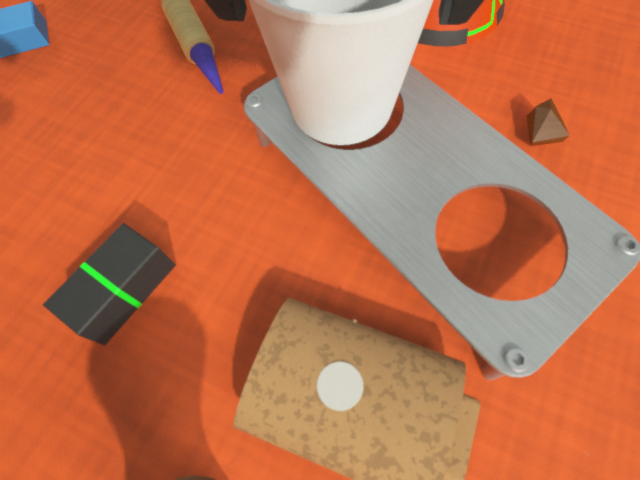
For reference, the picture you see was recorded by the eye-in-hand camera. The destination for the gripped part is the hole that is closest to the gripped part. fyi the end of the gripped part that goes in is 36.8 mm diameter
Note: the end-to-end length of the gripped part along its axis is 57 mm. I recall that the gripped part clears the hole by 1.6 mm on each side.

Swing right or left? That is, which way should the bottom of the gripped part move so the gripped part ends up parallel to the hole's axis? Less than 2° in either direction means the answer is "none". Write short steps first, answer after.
Bottom at [341, 103]
30 mm back along its center line: [341, 33]
If it were straight, that would be at [341, 32]
The difference has a component of 0.0 px left
At about 3.34 px/mm, that's 0.0 / 3.34 = 0.0 mm
Its top leans asin(0.0 / 30) = 0° that way
So: none
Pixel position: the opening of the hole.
[349, 105]
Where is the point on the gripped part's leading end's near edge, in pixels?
[341, 144]
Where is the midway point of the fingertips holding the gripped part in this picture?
[341, 17]
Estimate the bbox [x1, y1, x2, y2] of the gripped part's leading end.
[291, 66, 392, 144]
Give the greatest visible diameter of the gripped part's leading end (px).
101 px
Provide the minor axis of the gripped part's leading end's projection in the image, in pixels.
78 px
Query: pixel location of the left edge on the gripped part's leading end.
[291, 103]
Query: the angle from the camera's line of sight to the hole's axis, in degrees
43°
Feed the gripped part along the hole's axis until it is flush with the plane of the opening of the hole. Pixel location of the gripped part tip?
[341, 106]
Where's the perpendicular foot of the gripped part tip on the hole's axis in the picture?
[349, 103]
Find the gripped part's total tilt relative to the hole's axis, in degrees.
1°
